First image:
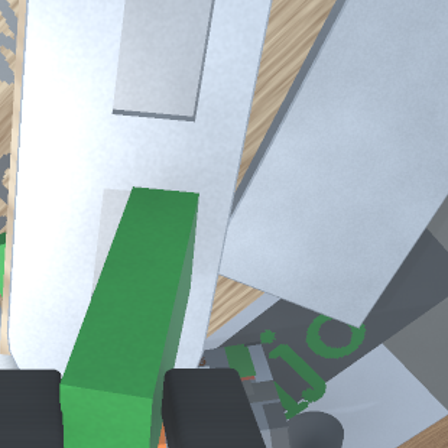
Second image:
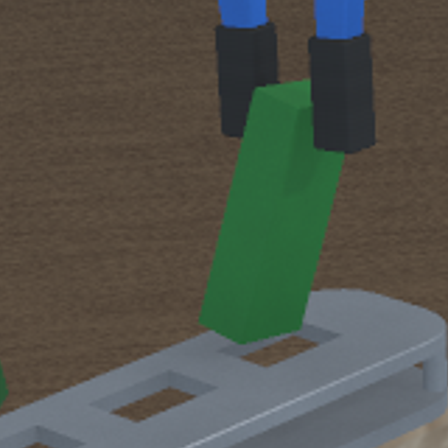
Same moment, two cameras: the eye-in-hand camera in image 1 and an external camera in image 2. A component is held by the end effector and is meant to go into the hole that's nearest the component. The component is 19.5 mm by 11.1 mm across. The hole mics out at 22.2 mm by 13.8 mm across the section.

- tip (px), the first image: (162, 239)
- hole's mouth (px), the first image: (135, 250)
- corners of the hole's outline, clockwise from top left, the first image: (103, 188), (182, 195), (164, 307), (90, 300)
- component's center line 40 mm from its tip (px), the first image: (119, 395)
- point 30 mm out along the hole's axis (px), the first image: (141, 332)
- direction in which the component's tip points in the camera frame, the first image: [0.26, -0.58, 0.77]
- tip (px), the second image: (249, 326)
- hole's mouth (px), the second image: (279, 342)
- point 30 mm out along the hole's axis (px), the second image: (275, 200)
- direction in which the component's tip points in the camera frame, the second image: [-0.23, 0.92, 0.31]
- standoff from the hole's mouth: 3.7 mm
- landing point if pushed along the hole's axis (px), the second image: (250, 343)
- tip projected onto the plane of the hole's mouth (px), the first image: (161, 231)
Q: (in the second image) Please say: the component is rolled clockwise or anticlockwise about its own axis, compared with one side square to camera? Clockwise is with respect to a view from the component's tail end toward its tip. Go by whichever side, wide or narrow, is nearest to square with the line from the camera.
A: clockwise
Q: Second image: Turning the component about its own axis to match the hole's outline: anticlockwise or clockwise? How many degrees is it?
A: clockwise, 4.7°
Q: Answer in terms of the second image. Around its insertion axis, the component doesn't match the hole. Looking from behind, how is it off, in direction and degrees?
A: Counter-clockwise by 4.7°
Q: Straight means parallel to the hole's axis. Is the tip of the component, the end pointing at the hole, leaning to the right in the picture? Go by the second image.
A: No
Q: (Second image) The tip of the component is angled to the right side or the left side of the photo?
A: It is angled to the left side.
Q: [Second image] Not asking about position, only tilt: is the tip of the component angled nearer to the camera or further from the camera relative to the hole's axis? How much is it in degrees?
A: nearer, 0.1°
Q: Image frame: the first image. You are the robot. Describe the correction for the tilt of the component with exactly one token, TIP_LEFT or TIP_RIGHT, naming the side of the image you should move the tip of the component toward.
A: TIP_LEFT
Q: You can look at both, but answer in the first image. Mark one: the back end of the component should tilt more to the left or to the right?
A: right
